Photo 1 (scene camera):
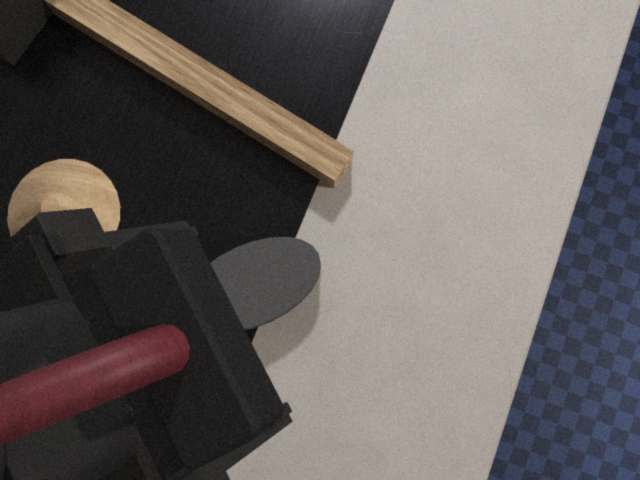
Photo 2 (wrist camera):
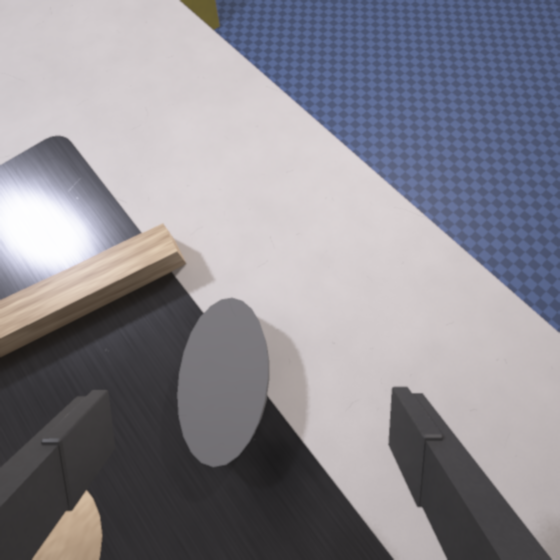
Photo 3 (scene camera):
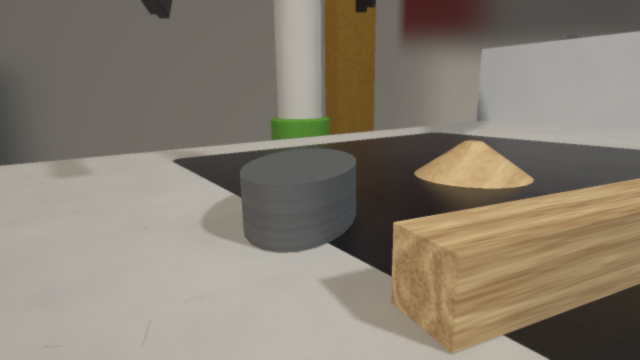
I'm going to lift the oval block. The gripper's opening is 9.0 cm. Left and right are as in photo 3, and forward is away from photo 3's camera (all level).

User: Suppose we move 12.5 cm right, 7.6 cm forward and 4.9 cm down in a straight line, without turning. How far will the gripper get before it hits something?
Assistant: All the way
